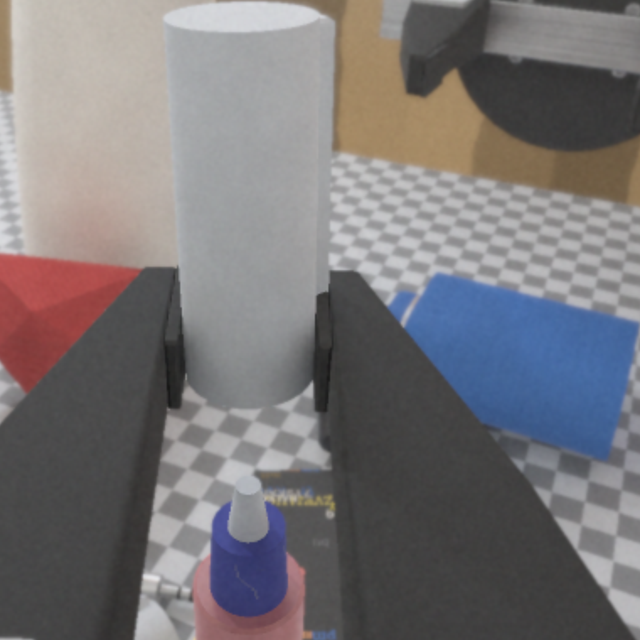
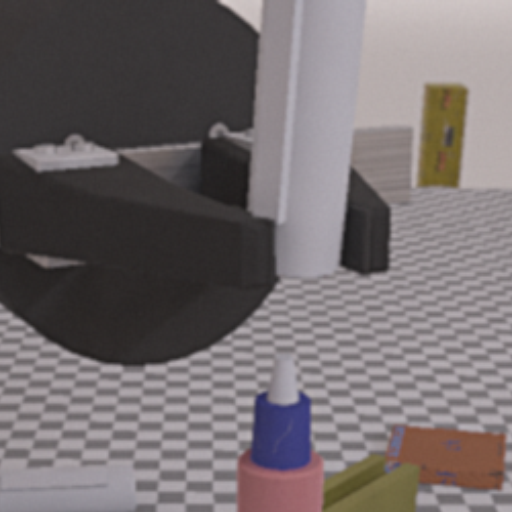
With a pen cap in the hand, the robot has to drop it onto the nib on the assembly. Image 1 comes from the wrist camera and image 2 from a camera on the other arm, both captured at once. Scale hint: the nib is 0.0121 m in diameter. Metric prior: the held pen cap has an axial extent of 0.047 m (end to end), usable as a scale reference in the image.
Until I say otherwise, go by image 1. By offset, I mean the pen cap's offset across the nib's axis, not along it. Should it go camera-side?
Yes.
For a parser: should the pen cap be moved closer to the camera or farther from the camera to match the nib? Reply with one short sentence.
It should be moved closer to the camera.
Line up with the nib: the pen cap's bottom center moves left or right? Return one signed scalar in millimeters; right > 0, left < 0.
-0.4
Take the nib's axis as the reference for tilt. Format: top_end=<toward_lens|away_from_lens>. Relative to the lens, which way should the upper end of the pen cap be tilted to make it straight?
top_end=toward_lens
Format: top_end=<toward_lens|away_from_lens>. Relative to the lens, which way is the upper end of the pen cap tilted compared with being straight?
top_end=away_from_lens
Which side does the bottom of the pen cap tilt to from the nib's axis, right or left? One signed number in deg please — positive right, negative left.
+1
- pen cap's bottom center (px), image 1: [250, 371]
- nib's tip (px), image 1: [248, 484]
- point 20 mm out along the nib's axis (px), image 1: [247, 373]
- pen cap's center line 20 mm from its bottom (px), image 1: [246, 235]
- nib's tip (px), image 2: [284, 357]
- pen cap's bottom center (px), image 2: [291, 263]
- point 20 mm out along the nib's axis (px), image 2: [287, 251]
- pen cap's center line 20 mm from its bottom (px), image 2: [301, 149]
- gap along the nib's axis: 18.4 mm
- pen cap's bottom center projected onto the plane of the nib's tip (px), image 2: [288, 361]
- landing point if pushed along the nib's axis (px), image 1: [250, 472]
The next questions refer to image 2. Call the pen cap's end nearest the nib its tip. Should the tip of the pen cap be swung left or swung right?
It should be swung right.
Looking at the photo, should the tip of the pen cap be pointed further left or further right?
It should be pointed further right.
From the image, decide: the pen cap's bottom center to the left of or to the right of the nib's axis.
right
